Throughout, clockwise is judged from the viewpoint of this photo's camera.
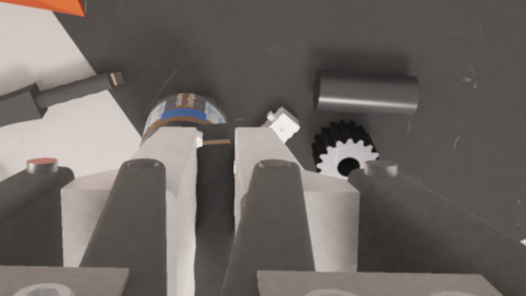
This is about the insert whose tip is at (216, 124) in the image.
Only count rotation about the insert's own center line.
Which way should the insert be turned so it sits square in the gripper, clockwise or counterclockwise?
clockwise

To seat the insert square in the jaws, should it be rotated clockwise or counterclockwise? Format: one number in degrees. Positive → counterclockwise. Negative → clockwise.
-12
